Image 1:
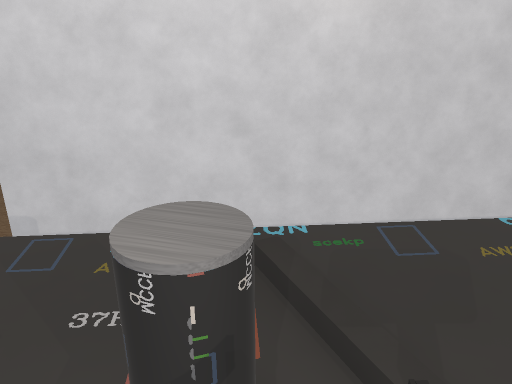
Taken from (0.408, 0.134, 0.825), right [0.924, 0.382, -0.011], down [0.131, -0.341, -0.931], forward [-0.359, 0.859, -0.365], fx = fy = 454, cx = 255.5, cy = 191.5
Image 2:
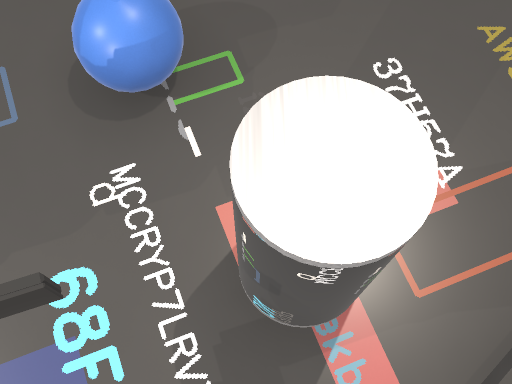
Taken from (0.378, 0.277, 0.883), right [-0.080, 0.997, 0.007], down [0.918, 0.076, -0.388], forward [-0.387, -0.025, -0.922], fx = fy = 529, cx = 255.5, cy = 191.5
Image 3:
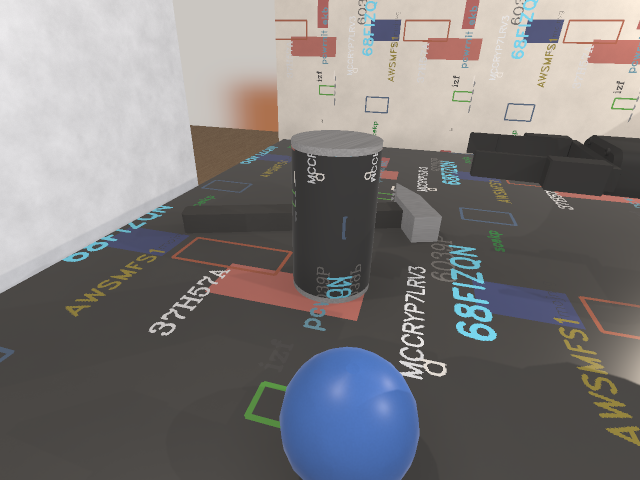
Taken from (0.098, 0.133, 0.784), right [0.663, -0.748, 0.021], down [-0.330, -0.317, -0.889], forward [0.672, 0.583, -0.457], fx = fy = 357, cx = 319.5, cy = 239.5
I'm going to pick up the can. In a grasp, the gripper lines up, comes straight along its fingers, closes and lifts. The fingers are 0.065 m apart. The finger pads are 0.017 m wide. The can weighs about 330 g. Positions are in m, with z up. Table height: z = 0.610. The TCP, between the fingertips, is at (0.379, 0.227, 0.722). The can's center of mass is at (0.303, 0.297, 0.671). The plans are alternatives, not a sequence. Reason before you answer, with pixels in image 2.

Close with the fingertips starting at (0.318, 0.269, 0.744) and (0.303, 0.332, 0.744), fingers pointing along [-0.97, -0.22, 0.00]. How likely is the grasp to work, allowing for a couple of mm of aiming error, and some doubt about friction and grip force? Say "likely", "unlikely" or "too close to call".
Open fingertips: (239, 182) and (459, 154)
Their height above the table: 0.134 m
Way in: clear.
Between the pads: nothing. They close 0.004 m to the side of it.
Answer: unlikely

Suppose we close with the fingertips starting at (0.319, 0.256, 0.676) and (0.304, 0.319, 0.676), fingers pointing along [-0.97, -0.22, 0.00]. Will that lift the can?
Open fingertips: (211, 250) and (368, 228)
Their height above the table: 0.066 m
Way in: a finger hits the can at (384, 265).
Answer: No
